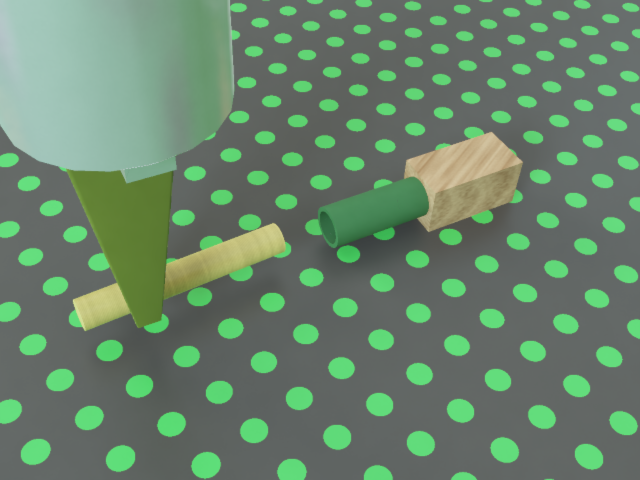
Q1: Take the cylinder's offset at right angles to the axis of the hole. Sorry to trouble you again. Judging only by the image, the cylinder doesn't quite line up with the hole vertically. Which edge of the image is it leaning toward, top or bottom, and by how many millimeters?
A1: Top, 2.3 mm
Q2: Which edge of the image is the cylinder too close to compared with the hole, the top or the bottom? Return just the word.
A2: top
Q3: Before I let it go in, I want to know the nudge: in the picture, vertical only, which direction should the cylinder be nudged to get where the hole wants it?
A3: Down
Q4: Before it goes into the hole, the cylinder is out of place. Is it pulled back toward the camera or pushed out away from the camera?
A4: Pulled back
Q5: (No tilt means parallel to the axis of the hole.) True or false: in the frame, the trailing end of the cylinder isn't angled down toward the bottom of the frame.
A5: False
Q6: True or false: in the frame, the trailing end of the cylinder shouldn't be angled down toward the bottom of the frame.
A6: True
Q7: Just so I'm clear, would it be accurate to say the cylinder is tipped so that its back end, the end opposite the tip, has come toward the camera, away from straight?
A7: Yes
